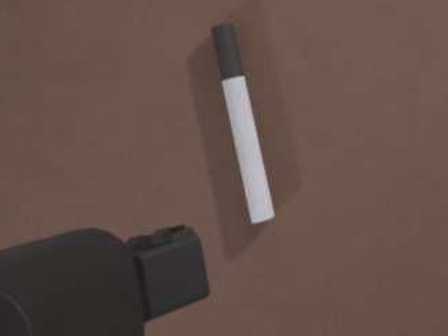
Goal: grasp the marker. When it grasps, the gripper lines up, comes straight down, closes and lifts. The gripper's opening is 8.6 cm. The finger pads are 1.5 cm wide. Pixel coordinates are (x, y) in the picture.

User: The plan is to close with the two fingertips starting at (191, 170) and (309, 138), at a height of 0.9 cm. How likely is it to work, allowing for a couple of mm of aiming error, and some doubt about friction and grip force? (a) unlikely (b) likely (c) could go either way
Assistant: c
